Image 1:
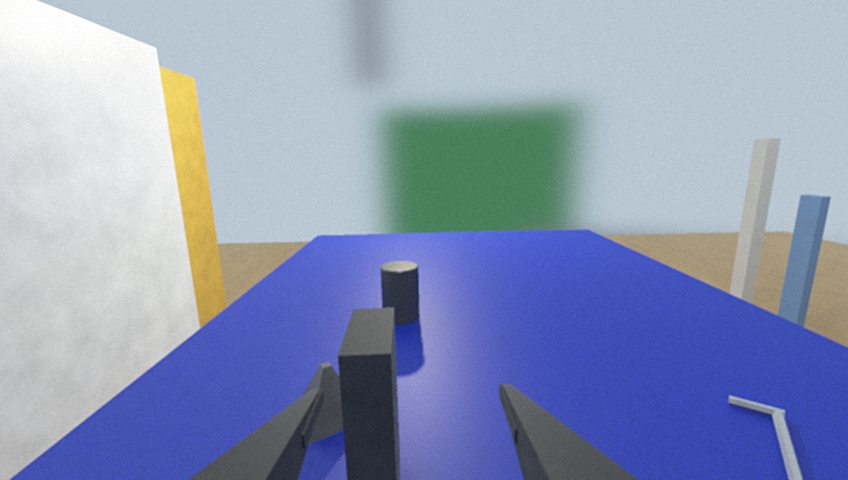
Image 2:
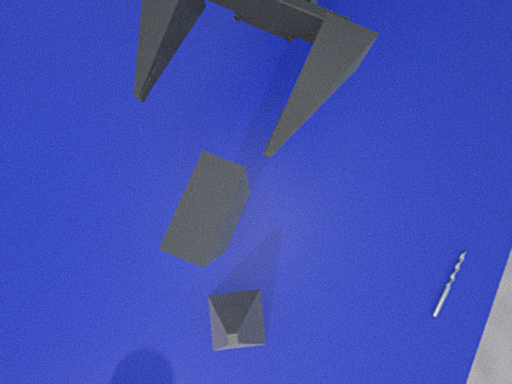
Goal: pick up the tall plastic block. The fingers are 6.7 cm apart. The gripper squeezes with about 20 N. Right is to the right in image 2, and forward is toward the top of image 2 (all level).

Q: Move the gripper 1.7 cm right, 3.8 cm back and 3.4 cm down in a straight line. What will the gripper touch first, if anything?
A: Nothing
